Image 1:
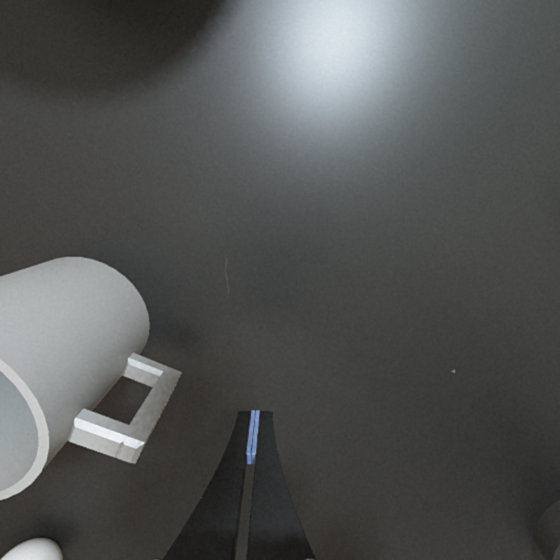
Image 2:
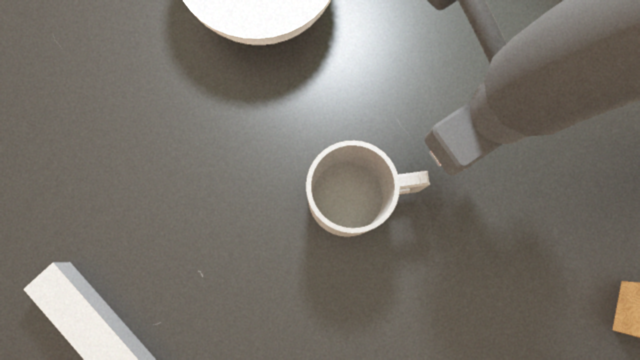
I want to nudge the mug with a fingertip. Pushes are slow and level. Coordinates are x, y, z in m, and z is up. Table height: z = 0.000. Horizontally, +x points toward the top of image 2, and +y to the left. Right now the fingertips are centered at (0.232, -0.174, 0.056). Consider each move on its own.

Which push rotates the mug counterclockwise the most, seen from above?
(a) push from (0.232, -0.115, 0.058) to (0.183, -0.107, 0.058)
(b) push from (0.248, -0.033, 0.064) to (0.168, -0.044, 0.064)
(b)

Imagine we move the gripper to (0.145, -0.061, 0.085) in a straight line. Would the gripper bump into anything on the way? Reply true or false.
true

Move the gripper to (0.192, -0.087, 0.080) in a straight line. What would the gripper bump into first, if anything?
The mug
